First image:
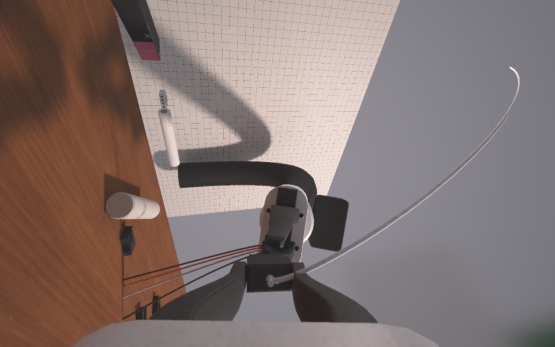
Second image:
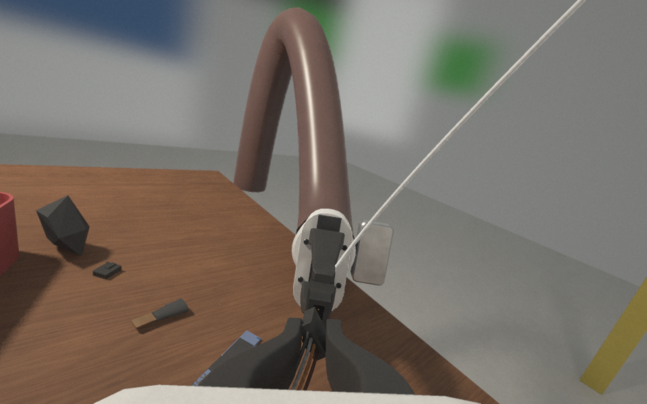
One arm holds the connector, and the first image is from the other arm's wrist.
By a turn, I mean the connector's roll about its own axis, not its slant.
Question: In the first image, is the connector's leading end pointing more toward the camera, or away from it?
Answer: Toward

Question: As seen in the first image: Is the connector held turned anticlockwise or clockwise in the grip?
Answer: Clockwise

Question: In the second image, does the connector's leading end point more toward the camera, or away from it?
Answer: Away
